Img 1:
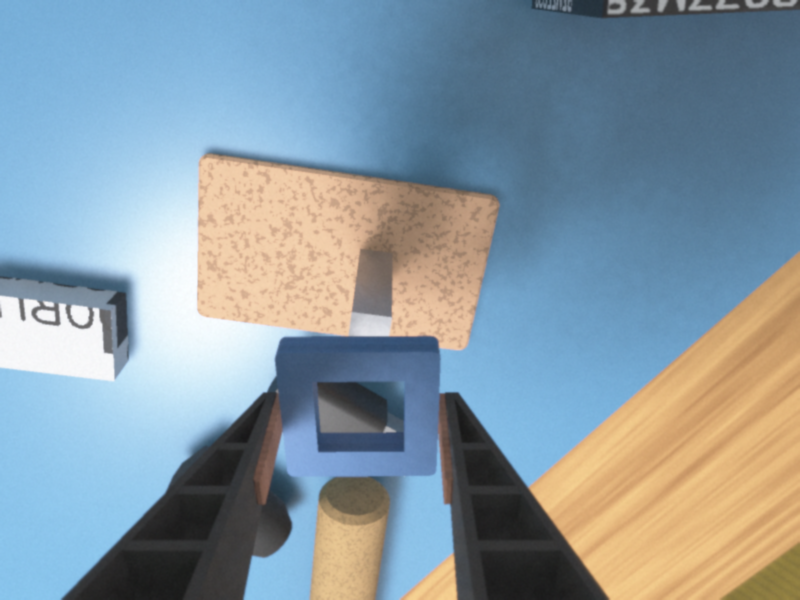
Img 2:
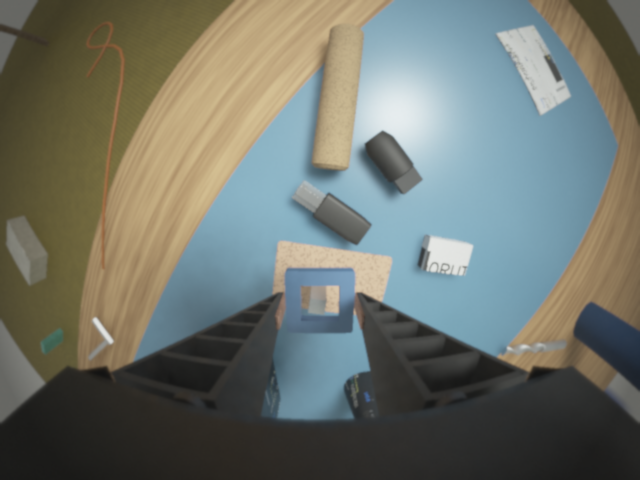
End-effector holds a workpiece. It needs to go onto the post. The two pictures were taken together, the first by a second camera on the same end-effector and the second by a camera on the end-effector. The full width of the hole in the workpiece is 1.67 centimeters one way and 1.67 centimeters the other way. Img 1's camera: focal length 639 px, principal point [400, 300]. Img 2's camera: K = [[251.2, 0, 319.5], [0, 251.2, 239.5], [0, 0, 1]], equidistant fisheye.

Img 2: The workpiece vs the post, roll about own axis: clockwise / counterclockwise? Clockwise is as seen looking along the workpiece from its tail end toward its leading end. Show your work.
Across its leading end, its midline runs from [287, 298] to [352, 298]
Matched to the post, that would run from [287, 293] to [352, 303]
So it's rolled about 9° counterclockwise
So: Counterclockwise
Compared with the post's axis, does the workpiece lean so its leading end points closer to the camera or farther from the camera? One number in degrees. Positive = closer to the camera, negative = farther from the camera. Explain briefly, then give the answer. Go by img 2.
Leading end at [320, 298]
10 mm back along its center line: [319, 308]
If it were straight, that would be at [319, 309]
The difference has a component of 1.2 px closer to the camera
At about 2.12 px/mm, that's 1.2 / 2.12 = 0.6 mm
Its tail end leans asin(0.6 / 10) = 3° that way, so its leading end points farther from the camera
So: -3
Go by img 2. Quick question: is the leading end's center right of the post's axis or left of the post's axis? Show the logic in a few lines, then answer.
Leading end at [320, 298], post at [317, 306]
Gap along the axis ≈ 9.7 mm
Pushed straight on, it lands at [320, 289]
Its miss has a component of 2.3 px right
Scale that way ≈ 2.05 px/mm
Offset = 2.3 / 2.05 = 1.1 mm
So: Right
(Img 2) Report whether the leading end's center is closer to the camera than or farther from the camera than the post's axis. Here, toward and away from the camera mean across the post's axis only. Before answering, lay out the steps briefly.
Img 2: leading end at [320, 298], post at [317, 306]
Img 1: leading end at [361, 399], post at [369, 332]
Let g be the gap along the axis, d the offset away from img 2's camera, and s the offset to the right in img 2
s ≈ 1.1 mm
In img 2 it looks -3.6 mm out along the axis: 0.48 g + 0.88 d - 0.01 s = -3.6
In img 1 it looks 13.0 mm out along the axis: 0.48 g - 0.87 d + 0.06 s = 13.0
Solving: g = 9.8 mm, d = -9.4 mm
So: Closer
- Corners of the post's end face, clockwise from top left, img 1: [351, 312], [392, 317], [386, 352], [346, 347]
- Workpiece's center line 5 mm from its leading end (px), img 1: [360, 415]
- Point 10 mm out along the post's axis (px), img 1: [367, 358]
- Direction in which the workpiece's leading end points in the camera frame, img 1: [-0.01, -0.49, 0.87]
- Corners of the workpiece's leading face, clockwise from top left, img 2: [286, 267], [354, 267], [351, 326], [288, 326]
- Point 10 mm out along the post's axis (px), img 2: [317, 317]
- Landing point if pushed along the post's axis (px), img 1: [363, 372]
